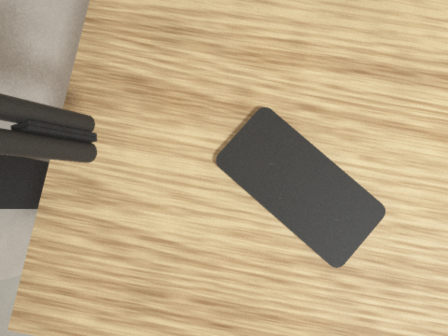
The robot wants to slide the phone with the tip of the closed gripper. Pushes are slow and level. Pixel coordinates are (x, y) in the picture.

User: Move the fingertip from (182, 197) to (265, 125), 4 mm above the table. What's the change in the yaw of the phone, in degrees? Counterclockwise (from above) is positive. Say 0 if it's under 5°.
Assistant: -31
